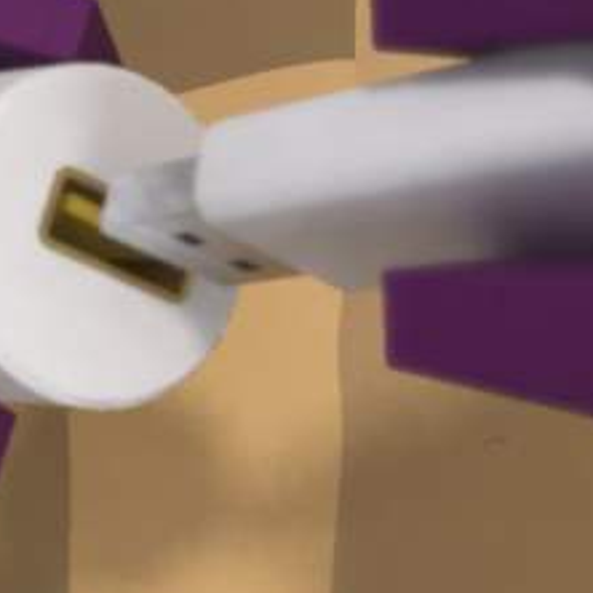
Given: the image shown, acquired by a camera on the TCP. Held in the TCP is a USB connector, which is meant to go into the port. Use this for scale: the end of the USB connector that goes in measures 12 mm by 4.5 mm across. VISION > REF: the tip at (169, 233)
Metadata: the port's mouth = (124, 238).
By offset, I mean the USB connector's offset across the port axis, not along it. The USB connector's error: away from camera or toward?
Away from the camera.

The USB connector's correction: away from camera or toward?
Toward the camera.

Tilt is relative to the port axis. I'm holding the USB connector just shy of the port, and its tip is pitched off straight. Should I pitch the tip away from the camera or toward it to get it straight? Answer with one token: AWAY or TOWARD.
AWAY

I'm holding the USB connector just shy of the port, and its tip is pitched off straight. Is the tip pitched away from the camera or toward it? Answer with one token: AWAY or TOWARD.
TOWARD

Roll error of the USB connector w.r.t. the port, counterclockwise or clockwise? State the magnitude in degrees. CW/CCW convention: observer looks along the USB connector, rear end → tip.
1 degree counterclockwise

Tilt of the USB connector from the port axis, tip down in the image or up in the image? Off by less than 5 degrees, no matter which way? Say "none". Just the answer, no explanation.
Down

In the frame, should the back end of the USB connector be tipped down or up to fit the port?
down

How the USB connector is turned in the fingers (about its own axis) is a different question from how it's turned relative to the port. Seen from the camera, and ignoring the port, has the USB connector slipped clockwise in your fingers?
Yes
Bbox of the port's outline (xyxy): [45, 174, 195, 296]
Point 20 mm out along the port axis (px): (311, 237)
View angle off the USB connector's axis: 42 degrees
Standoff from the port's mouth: 4.3 mm
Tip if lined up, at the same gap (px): (161, 238)
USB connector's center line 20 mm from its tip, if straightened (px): (364, 231)
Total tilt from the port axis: 7 degrees
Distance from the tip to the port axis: 0.8 mm
